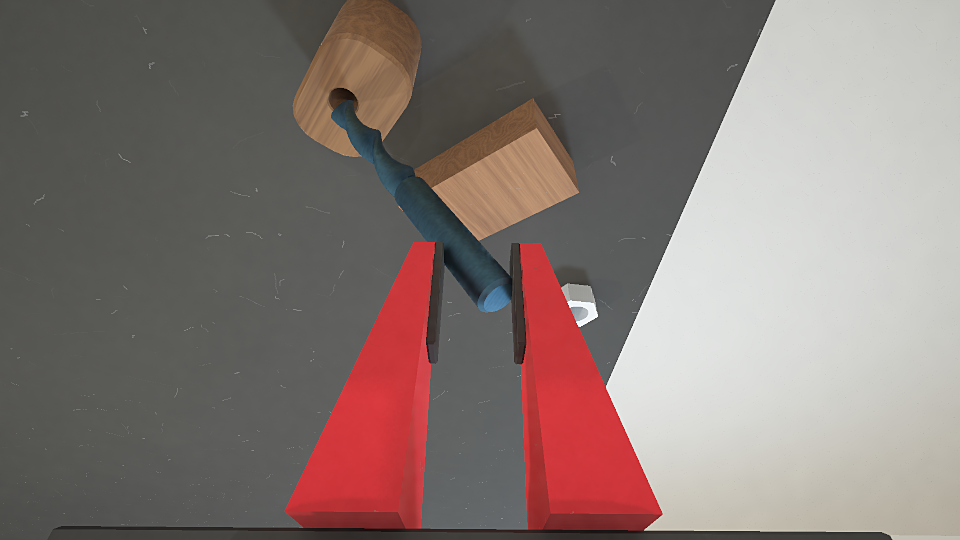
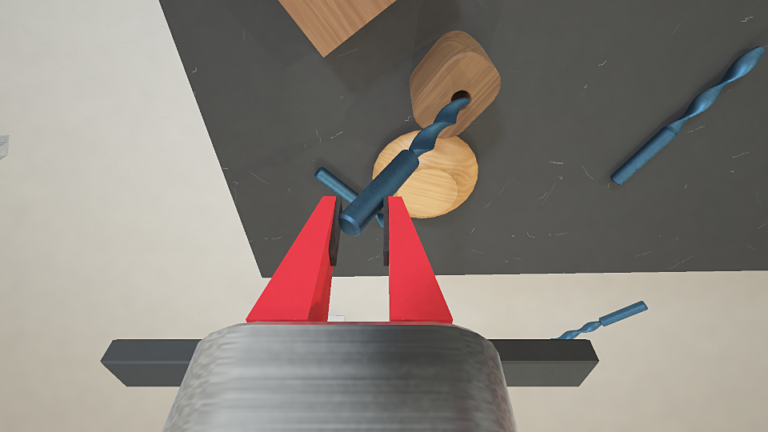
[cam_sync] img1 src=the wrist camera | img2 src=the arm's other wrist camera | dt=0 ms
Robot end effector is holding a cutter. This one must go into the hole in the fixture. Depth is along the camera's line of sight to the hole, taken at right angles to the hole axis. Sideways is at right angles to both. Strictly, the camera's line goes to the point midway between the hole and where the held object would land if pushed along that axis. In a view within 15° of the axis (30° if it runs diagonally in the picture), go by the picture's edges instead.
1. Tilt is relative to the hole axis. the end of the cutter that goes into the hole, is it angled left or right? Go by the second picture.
right
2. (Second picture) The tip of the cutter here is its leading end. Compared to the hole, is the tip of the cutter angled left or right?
Right.
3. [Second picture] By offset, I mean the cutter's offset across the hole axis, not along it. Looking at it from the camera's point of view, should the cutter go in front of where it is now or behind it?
behind
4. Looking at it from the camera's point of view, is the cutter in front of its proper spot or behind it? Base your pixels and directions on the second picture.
front
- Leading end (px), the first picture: [342, 109]
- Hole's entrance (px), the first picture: [343, 102]
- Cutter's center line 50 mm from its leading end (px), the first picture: [403, 183]
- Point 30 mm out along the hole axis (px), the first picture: [321, 153]
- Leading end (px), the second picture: [461, 102]
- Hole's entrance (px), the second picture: [461, 100]
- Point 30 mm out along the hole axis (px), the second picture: [472, 129]
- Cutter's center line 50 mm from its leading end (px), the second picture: [414, 153]
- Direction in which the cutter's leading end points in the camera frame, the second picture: [0.52, -0.61, 0.60]
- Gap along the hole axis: 4 mm
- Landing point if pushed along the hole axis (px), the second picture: [460, 99]
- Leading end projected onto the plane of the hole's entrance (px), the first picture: [344, 104]
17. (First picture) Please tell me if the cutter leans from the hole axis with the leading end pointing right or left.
Left
